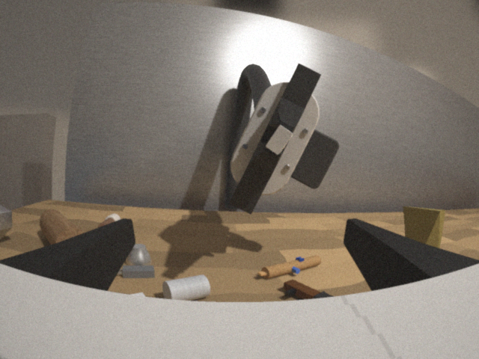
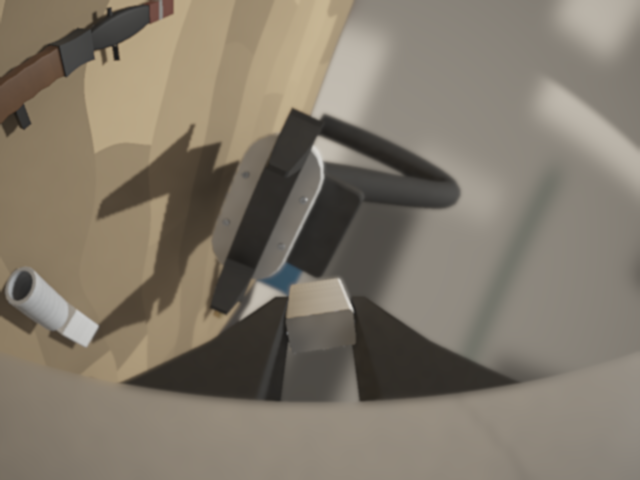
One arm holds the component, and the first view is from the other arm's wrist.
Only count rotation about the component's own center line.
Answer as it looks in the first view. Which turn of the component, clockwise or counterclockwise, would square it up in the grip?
Counterclockwise

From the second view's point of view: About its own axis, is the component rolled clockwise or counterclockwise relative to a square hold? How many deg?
Counterclockwise, 7.9°

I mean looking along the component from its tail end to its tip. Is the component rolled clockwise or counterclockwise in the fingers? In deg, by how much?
Counterclockwise, 7.9°

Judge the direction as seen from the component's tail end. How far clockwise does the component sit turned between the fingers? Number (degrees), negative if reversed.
-7.9

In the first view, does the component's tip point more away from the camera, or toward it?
Toward
